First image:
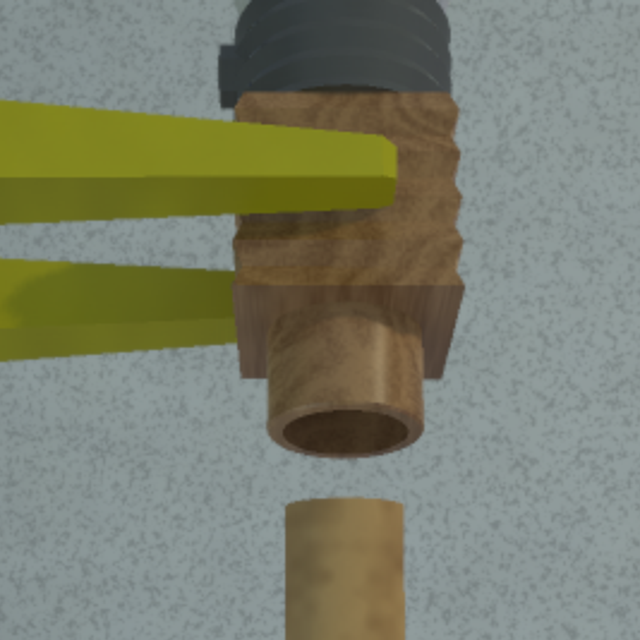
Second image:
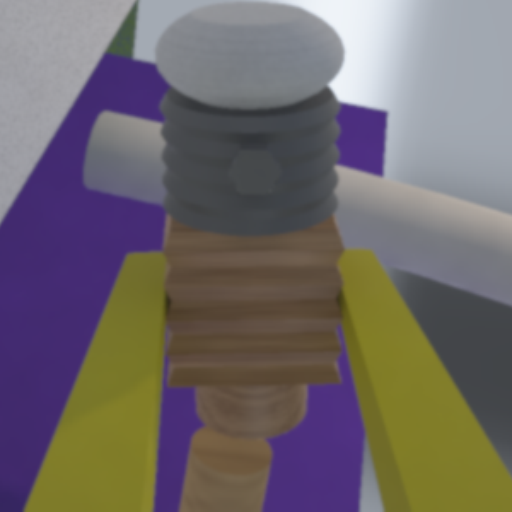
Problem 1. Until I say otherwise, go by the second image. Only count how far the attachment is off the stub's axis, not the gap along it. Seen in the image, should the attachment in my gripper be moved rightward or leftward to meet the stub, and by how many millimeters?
Leftward, 1.7 mm

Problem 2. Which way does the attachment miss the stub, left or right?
right

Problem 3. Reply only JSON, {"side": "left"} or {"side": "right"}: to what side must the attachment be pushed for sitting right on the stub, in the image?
{"side": "left"}

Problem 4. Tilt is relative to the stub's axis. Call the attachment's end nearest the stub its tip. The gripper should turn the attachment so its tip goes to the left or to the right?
So the tip goes to the left.
